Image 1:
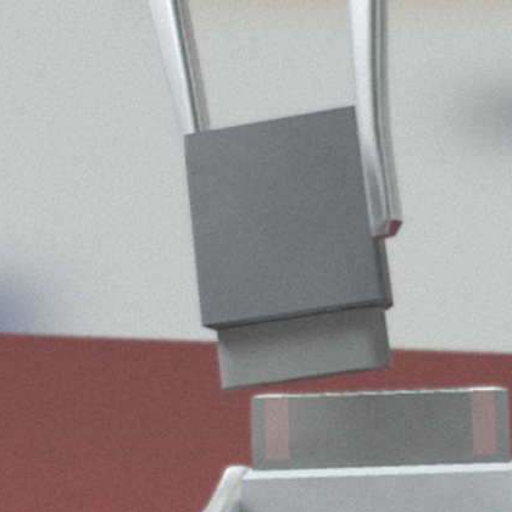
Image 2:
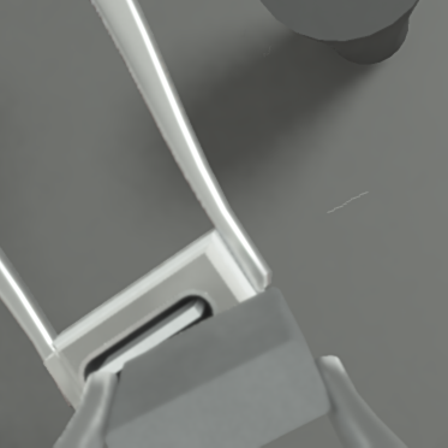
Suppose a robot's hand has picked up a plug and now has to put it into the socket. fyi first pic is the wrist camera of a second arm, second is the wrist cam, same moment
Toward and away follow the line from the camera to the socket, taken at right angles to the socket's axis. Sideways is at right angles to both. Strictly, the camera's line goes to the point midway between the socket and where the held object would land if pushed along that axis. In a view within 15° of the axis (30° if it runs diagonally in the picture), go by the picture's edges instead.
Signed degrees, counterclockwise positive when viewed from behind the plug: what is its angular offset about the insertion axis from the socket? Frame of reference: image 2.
-8
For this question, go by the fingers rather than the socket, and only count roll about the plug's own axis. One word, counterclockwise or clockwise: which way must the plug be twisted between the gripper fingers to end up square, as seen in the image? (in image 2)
clockwise
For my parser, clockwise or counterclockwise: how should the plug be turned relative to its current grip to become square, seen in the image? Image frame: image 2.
clockwise
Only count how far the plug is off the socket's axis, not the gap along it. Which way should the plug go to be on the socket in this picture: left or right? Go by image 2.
left
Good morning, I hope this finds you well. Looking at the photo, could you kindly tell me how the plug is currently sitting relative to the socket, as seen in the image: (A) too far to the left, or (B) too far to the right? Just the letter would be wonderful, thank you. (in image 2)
B
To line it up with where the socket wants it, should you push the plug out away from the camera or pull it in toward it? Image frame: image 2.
Push out
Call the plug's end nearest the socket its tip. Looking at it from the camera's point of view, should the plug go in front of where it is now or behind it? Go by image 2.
behind
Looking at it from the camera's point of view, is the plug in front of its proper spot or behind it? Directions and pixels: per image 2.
front
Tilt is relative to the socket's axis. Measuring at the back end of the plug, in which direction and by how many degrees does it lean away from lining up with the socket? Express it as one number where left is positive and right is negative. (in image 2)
-7°
